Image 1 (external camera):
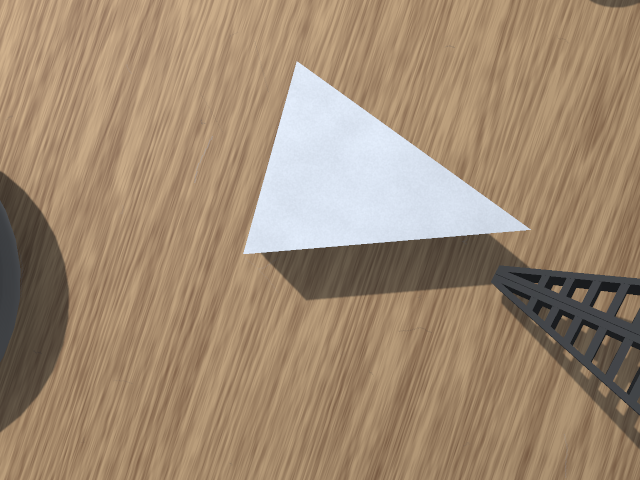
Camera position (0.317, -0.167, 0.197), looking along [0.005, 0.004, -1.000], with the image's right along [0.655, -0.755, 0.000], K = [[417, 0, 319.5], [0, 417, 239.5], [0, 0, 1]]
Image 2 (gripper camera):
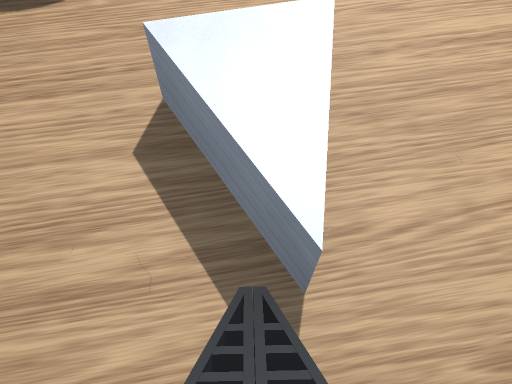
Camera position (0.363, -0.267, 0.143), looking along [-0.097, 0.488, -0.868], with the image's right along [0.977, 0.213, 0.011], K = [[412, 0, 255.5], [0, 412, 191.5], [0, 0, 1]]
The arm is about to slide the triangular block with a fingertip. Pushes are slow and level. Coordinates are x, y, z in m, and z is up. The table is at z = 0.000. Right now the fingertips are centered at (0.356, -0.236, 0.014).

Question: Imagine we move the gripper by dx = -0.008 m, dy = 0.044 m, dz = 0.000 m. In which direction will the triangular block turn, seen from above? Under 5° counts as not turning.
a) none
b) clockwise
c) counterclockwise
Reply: c

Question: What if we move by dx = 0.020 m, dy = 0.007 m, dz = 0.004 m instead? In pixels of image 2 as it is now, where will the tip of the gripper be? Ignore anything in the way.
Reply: (321, 298)

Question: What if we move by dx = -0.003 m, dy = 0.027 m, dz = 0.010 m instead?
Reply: (262, 216)
